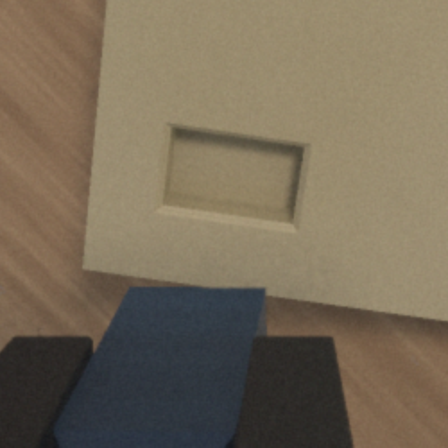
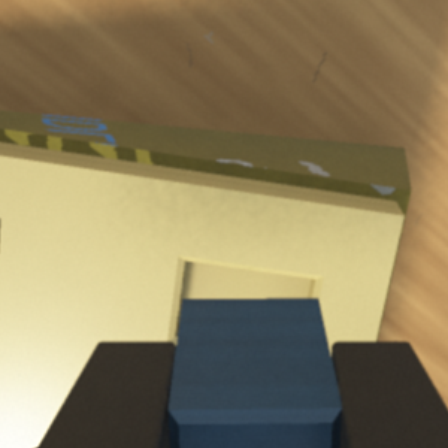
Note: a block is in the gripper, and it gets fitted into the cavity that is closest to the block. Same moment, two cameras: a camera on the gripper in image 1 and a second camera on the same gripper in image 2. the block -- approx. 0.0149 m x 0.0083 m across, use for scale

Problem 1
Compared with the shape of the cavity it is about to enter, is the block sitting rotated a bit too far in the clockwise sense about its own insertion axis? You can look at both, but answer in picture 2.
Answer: No
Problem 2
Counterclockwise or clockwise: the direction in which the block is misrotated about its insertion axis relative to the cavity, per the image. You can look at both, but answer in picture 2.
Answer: counterclockwise
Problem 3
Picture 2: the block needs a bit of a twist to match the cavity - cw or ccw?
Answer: cw
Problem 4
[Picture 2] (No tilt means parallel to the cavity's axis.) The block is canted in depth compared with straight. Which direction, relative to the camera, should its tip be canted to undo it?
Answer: Away from the camera
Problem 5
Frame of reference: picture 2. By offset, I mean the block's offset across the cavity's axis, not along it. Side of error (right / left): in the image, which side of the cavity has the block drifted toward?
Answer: Right
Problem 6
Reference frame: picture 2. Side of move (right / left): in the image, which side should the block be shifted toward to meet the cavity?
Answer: Left
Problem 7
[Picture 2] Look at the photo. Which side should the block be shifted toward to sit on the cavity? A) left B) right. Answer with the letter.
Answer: A
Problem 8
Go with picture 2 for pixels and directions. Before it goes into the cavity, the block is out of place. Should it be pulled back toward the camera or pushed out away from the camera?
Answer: Pushed out
